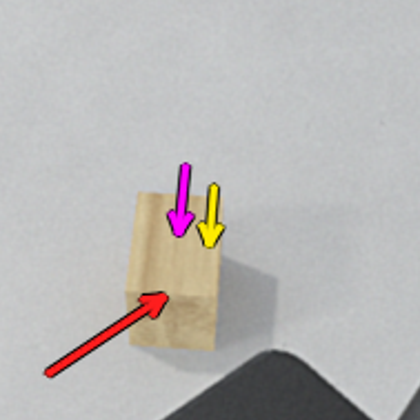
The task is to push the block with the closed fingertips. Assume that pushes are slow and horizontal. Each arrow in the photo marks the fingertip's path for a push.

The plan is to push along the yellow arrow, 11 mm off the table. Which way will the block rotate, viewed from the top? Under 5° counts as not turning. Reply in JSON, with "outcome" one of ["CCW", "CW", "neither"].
{"outcome": "CW"}
